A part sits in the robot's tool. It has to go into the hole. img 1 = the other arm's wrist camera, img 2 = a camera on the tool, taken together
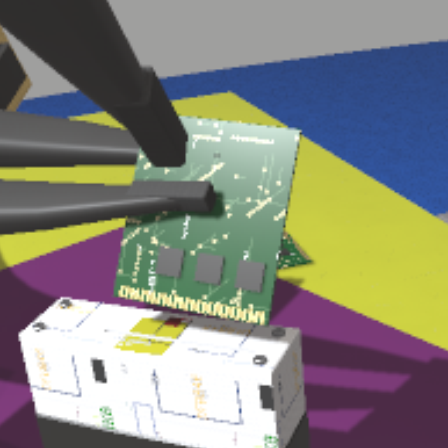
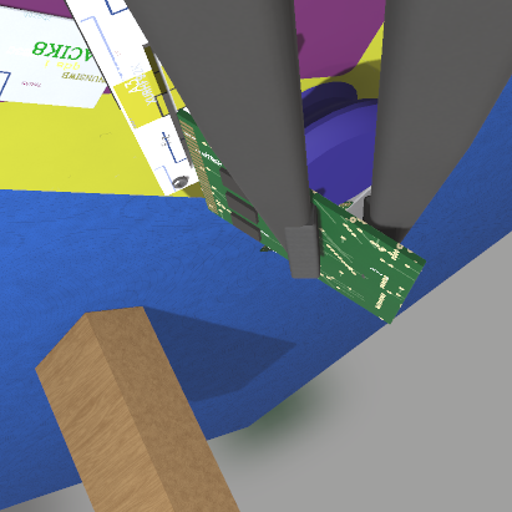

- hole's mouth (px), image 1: (177, 340)
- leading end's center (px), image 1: (188, 311)
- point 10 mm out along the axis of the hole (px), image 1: (174, 314)
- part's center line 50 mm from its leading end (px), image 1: (214, 157)
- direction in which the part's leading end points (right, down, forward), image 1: [-0.15, 0.98, -0.14]
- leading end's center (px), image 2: (196, 165)
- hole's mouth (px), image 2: (174, 114)
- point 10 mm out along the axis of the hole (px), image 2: (191, 145)
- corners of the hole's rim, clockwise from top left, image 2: (142, 45), (151, 41), (197, 165), (190, 168)
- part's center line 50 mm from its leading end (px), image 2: (363, 270)
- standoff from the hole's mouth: 12 mm
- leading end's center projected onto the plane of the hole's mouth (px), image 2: (175, 127)
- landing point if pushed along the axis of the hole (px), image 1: (192, 344)
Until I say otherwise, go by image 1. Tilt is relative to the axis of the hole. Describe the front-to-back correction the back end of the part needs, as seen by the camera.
Leaning toward the camera
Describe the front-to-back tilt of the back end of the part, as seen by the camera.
Leaning away from the camera
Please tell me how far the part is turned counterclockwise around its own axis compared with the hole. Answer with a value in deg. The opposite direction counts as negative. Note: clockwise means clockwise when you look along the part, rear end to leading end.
0
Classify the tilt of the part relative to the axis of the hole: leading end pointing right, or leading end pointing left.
left
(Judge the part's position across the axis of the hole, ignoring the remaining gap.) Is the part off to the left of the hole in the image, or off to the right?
It's off to the right.
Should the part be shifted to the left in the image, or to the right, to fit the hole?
It should be shifted to the left.
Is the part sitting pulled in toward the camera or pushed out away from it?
Pulled in toward the camera, 3 mm.
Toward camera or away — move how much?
3 mm away from the camera.
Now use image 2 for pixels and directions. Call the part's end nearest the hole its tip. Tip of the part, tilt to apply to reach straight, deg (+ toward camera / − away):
-6°
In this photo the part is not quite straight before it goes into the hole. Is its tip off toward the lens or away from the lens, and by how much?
Toward the lens, 6°
